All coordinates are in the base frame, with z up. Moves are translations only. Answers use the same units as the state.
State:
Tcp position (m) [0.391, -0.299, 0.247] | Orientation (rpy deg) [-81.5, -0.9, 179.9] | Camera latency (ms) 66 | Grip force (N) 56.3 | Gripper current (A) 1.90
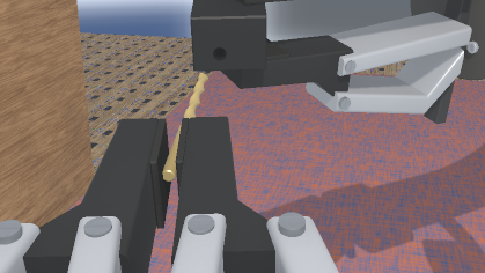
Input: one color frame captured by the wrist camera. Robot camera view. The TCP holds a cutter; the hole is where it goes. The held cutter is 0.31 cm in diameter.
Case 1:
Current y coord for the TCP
-0.299
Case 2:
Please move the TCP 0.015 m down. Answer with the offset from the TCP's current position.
[0.000, 0.000, -0.015]
